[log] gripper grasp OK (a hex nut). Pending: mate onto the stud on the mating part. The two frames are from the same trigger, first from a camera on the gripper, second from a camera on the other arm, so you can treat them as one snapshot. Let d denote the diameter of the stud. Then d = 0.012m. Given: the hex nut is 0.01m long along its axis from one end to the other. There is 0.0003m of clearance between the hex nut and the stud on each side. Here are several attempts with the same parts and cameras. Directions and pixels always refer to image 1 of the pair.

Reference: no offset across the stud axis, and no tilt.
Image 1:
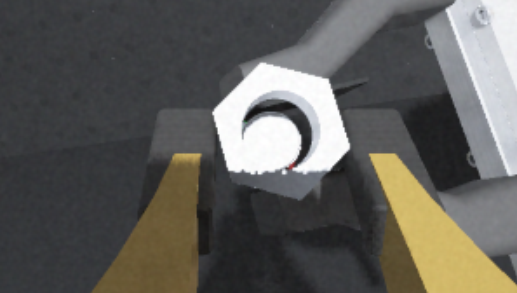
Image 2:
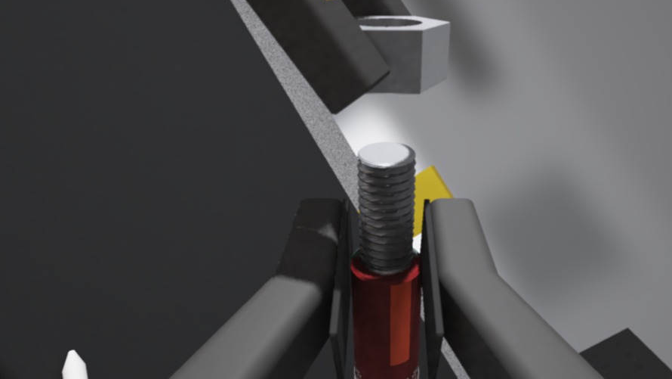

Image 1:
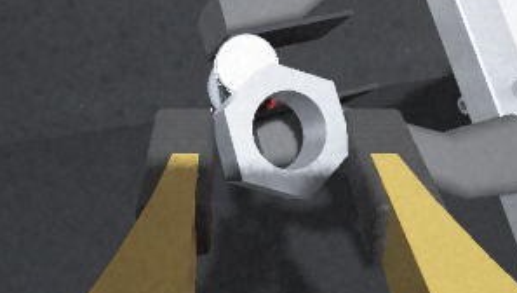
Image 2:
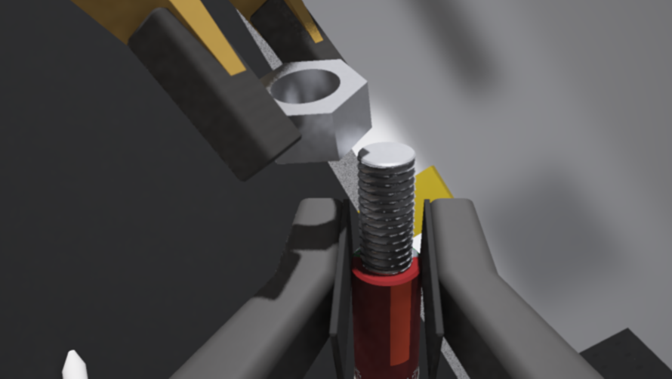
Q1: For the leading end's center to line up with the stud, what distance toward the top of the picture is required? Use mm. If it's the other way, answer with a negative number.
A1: 13
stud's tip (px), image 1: (246, 64)
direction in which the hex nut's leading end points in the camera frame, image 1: [-0.26, 0.24, 0.94]

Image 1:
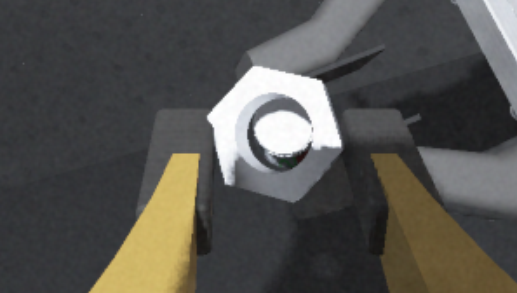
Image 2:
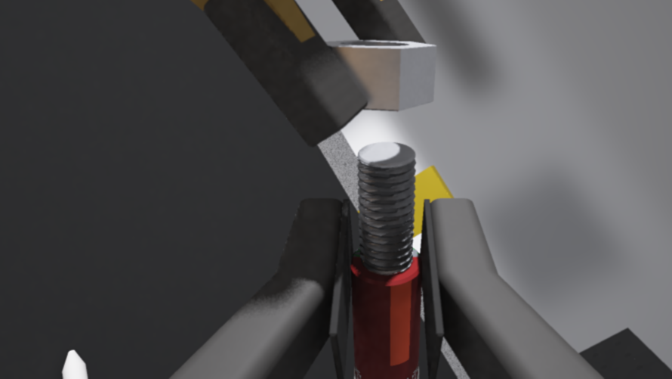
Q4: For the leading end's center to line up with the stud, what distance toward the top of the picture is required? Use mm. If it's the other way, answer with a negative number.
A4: 2
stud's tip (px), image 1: (283, 124)
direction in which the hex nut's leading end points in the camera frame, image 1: [0.22, 0.19, 0.96]

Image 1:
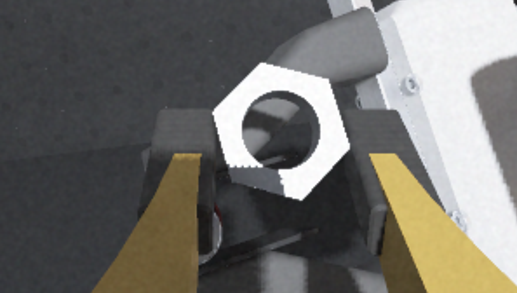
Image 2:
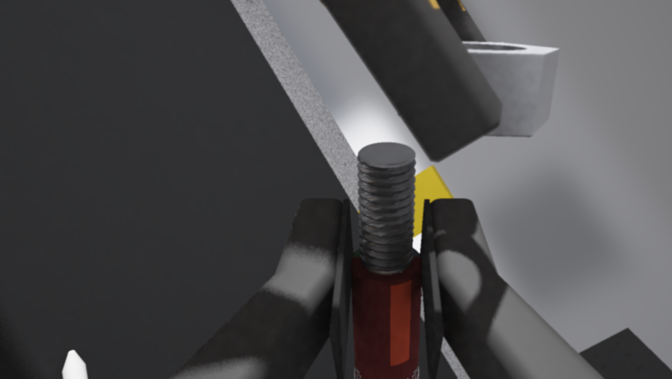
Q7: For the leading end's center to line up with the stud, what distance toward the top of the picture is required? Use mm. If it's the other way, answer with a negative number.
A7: -17
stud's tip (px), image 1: (190, 233)
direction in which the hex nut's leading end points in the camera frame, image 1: [0.00, 0.24, 0.97]
